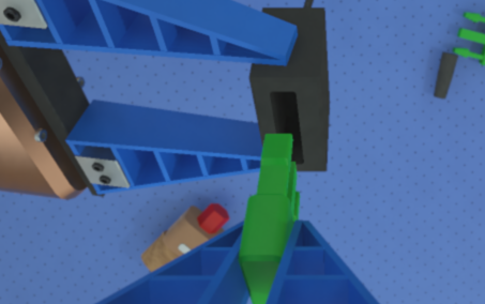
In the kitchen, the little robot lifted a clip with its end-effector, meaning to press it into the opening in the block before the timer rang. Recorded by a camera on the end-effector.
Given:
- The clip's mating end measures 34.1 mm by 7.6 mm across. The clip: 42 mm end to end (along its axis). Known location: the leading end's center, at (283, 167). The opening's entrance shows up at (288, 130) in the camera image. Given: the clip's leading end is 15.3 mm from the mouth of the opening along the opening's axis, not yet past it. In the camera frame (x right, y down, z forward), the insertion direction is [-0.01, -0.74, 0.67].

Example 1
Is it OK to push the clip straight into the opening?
Yes. It's lined up and straight, so slide it straight in.

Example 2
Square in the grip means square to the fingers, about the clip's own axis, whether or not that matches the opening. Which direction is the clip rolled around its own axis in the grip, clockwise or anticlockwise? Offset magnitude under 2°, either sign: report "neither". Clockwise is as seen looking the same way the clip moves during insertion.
neither
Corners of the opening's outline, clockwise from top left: (269, 91), (295, 91), (304, 164), (281, 164)
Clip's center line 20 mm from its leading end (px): (277, 223)
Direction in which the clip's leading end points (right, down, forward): [-0.01, -0.74, 0.67]
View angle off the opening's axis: 48°
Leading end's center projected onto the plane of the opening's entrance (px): (288, 130)
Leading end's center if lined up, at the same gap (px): (283, 167)
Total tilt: 0°
